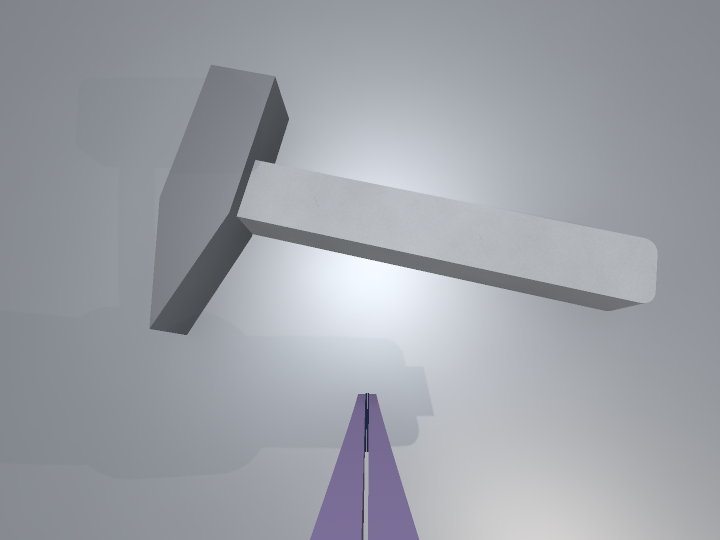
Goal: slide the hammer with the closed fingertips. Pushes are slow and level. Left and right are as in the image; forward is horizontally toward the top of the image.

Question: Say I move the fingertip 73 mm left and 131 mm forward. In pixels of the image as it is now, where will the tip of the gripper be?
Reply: [227, 137]

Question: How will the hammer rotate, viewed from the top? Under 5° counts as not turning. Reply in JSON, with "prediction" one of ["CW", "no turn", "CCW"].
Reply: {"prediction": "CCW"}

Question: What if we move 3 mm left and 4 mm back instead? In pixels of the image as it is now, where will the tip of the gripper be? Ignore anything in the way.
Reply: [360, 409]

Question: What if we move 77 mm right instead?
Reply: [546, 399]

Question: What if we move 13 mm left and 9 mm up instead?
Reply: [336, 401]
